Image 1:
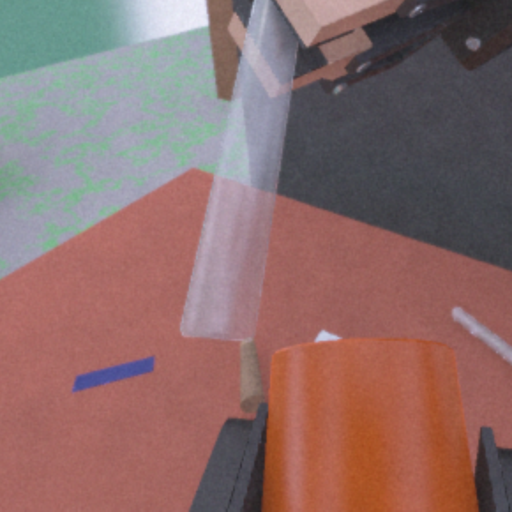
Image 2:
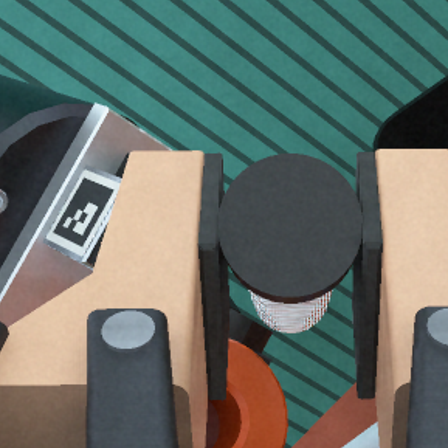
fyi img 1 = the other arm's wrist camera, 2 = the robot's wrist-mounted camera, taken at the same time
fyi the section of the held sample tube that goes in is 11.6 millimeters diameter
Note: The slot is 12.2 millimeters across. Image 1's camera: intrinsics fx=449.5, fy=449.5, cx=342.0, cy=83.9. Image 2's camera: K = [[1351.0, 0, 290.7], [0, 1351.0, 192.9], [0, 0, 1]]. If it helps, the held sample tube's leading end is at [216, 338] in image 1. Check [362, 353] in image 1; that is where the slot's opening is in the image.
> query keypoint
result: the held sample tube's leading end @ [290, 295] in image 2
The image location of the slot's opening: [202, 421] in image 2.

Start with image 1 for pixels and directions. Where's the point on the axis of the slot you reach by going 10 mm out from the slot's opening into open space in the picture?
[359, 281]
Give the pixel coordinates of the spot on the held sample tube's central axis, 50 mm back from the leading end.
[266, 71]
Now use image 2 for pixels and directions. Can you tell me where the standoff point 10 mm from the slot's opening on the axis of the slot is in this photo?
[208, 419]
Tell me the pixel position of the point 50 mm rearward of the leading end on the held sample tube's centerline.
[290, 257]
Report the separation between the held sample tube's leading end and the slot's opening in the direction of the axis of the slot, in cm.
0.31 cm
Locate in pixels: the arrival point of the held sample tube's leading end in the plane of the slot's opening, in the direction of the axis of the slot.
[287, 297]
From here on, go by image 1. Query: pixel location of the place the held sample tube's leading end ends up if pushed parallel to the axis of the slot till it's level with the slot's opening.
[213, 361]
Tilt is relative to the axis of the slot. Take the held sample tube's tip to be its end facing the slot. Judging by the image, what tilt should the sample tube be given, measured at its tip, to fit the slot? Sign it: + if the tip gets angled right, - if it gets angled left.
4°
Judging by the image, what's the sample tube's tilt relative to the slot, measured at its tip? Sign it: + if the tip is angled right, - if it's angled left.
-4°
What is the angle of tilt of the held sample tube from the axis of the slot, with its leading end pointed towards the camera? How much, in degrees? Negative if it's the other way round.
-8
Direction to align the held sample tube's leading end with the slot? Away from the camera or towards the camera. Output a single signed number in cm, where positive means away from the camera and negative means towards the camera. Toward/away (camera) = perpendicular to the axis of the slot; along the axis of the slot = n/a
-0.64
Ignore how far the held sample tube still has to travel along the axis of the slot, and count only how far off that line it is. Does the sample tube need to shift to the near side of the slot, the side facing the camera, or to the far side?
near
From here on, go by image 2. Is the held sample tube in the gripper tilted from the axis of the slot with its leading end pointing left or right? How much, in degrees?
Right, 9°
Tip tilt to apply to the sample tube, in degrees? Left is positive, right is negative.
+9°
